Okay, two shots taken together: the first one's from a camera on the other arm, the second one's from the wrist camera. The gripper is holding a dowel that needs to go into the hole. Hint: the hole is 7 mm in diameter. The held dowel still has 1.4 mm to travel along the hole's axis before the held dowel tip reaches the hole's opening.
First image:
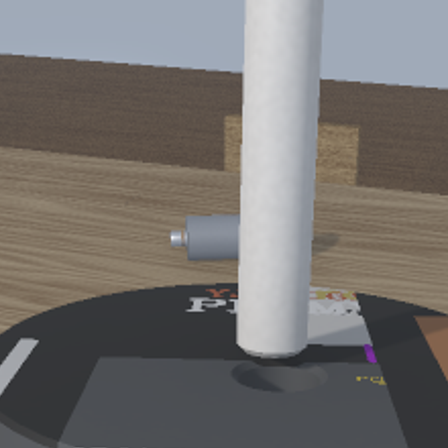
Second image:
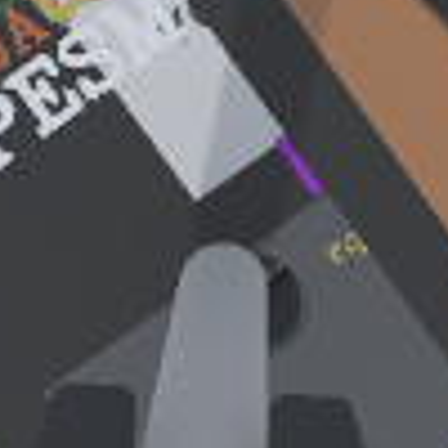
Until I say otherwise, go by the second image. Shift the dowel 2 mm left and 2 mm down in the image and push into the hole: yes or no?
No. That move goes the wrong way. Shift the dowel 2 mm right and 2 mm down in the image. Then guide it straight in.
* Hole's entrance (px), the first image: x=279, y=374
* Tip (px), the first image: x=271, y=349
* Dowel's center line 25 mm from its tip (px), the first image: x=283, y=40
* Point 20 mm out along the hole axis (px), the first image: x=287, y=129
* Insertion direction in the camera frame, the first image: [-0.02, 0.94, 0.34]
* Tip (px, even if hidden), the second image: x=223, y=284
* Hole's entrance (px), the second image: x=251, y=302
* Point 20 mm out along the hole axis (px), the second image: x=254, y=380
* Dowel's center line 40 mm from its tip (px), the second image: x=206, y=441
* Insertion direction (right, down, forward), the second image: [0.01, -0.17, 0.98]
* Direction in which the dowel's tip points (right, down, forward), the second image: [0.02, -0.14, 0.99]
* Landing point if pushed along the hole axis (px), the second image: x=223, y=280
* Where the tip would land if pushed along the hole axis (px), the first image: x=271, y=364
